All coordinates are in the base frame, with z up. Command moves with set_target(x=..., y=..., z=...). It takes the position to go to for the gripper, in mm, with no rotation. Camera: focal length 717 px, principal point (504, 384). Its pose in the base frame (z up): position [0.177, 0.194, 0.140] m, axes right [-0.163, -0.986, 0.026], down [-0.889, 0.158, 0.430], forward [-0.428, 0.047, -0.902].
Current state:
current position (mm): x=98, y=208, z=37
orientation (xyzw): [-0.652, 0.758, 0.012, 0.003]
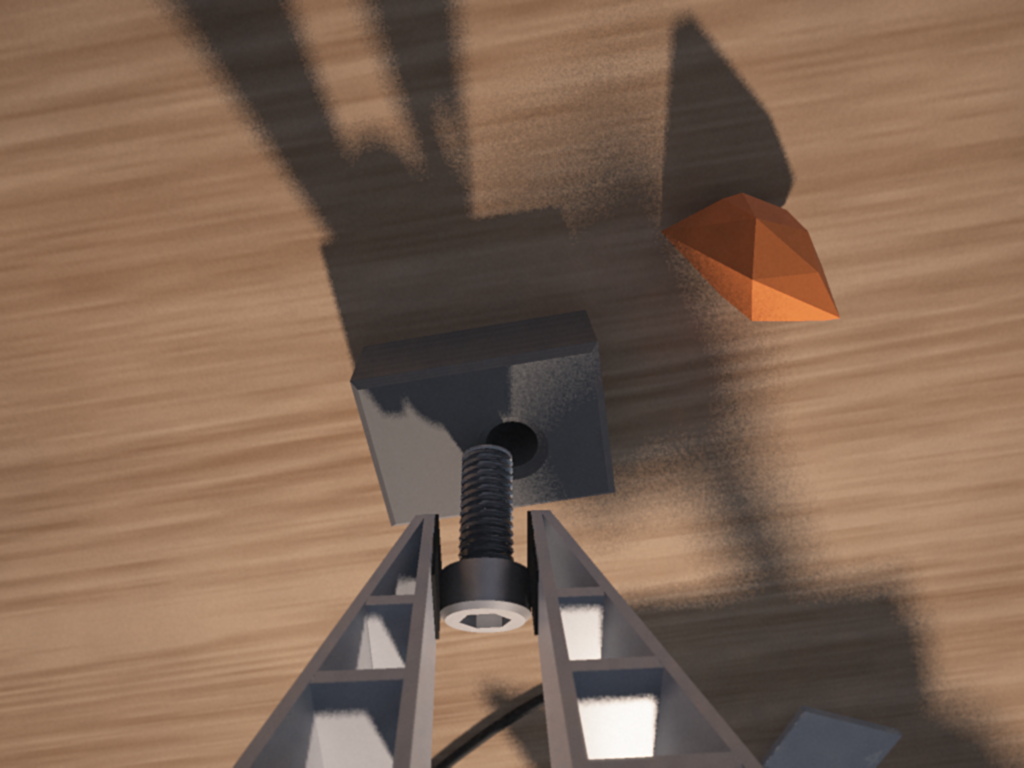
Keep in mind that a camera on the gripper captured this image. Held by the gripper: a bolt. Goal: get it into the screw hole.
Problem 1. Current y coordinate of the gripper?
208

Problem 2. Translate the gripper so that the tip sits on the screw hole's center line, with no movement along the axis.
set_target(x=97, y=203, z=37)

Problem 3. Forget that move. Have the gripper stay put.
set_target(x=98, y=208, z=37)
